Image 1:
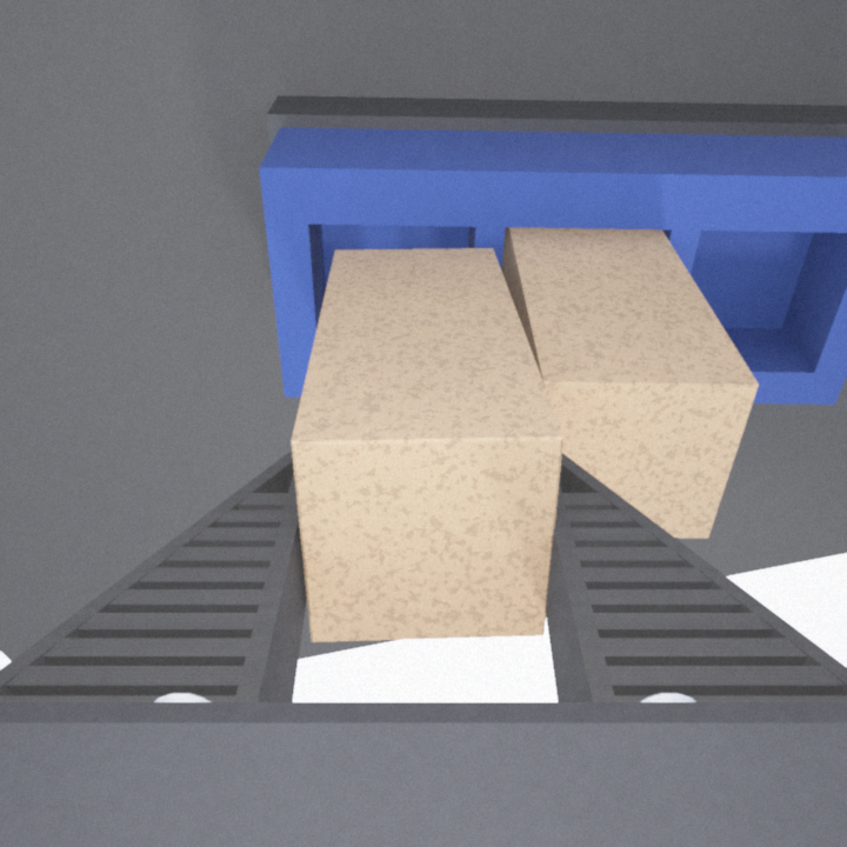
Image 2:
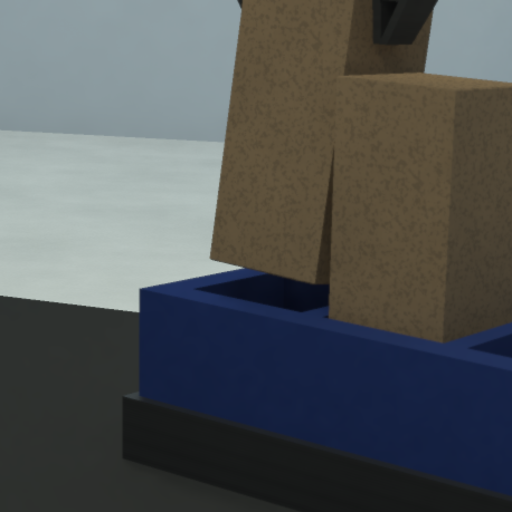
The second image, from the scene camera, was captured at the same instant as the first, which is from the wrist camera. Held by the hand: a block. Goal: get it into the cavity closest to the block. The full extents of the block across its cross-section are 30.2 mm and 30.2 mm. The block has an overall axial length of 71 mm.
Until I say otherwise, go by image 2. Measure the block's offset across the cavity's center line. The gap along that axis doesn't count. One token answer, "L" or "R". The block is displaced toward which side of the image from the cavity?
R
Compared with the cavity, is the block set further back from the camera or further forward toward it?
Further forward
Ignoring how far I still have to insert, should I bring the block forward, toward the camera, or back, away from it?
I should bring it back.
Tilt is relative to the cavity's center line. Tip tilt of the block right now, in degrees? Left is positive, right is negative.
+6°
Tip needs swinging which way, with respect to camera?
Away from the camera.
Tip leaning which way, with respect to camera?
Toward the camera.
